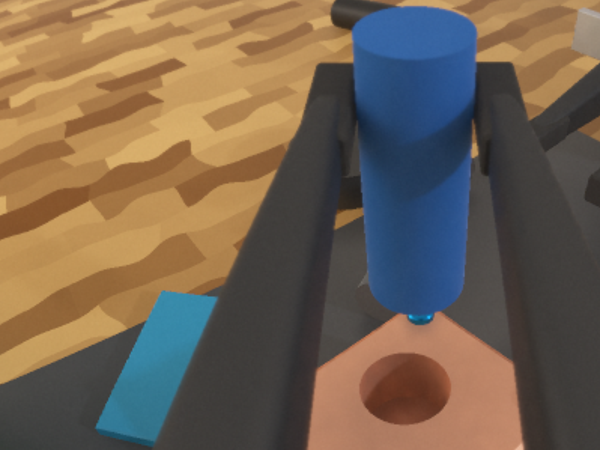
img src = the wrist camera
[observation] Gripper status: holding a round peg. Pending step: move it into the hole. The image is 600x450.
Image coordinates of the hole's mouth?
(405, 387)

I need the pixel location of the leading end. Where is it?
(416, 279)

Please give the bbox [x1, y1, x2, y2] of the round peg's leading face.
[369, 246, 463, 315]

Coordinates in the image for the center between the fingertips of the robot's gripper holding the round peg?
(414, 80)

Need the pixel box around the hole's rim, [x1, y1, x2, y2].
[359, 352, 450, 424]

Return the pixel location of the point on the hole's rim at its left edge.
(359, 388)

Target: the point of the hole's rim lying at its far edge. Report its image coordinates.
(403, 352)

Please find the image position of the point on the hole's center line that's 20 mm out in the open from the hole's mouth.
(401, 331)

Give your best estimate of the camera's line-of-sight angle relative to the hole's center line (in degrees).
35.2°

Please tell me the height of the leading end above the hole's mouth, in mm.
22.5 mm

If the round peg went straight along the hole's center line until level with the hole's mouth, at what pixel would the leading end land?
(418, 345)

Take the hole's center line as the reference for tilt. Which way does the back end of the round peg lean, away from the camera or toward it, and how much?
Toward the camera, 2.3 degrees.

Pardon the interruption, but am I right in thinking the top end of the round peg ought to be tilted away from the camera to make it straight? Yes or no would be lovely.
Yes

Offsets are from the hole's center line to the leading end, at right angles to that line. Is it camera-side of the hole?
No.

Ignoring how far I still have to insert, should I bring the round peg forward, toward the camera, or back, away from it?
I should bring it forward.

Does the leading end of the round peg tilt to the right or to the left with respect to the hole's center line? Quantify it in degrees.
left, 1.0°

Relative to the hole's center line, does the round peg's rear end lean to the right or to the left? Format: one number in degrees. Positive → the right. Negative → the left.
+1.0

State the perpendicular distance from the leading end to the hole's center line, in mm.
12.7 mm
